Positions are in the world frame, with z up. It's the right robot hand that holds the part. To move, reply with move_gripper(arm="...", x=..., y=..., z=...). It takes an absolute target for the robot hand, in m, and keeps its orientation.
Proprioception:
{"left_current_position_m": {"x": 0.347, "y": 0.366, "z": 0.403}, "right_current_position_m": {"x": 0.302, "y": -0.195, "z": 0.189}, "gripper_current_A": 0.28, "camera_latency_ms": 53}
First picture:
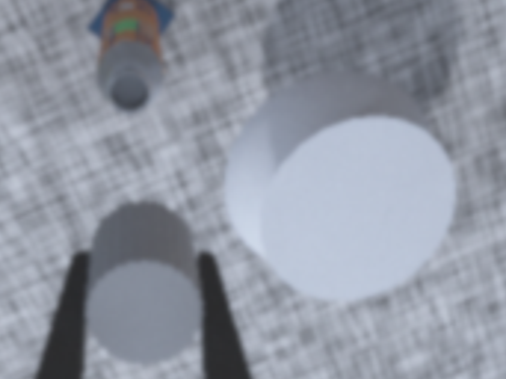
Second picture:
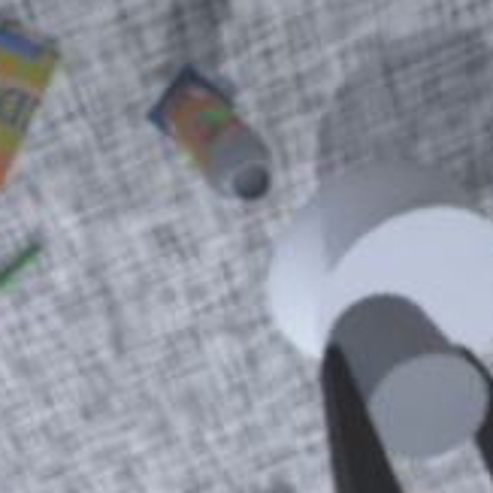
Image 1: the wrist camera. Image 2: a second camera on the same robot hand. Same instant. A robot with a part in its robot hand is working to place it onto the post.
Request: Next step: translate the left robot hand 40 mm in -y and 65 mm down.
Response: move_gripper(arm="left", x=0.347, y=0.326, z=0.338)
